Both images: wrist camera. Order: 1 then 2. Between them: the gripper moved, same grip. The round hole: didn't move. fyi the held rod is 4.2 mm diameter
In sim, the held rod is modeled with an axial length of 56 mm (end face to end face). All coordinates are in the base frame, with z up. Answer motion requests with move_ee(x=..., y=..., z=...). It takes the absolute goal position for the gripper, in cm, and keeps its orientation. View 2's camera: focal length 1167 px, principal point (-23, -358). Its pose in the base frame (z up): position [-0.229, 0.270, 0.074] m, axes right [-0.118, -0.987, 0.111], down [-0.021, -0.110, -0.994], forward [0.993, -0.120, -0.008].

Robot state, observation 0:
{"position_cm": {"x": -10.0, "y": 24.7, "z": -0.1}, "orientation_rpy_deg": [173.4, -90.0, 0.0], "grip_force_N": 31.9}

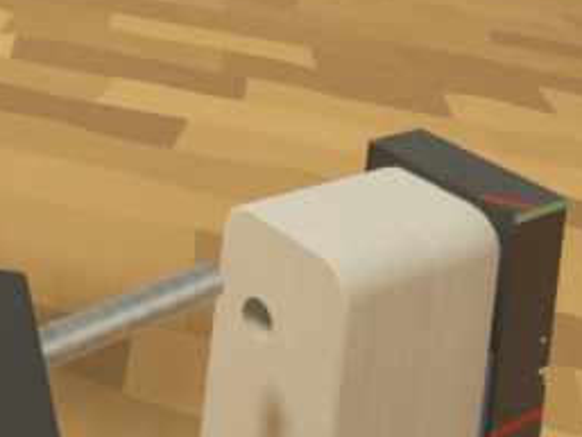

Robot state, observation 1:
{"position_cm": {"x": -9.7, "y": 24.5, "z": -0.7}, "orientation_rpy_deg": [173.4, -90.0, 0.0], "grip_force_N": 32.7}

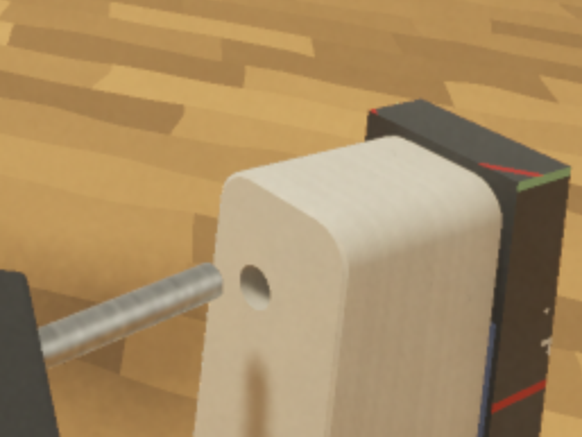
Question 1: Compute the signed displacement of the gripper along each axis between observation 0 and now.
{"x": 0.3, "y": -0.2, "z": -0.6}
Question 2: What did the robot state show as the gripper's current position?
{"x": -9.7, "y": 24.5, "z": -0.7}
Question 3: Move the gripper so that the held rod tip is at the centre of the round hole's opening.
move_ee(x=-9.3, y=23.8, z=-1.0)
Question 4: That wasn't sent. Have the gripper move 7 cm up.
move_ee(x=-9.7, y=24.5, z=6.3)
